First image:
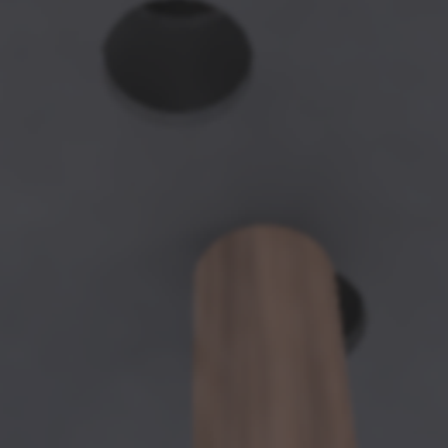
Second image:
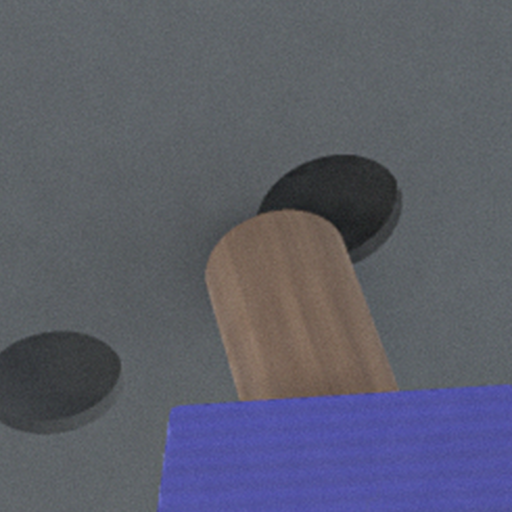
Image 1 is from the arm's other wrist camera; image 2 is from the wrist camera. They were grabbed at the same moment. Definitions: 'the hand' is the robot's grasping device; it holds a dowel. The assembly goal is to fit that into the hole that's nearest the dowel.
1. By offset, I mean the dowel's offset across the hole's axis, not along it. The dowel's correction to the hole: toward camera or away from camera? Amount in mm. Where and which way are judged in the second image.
Toward camera, 2.6 mm.
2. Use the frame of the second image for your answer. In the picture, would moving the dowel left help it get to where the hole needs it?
No
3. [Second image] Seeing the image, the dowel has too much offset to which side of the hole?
The left
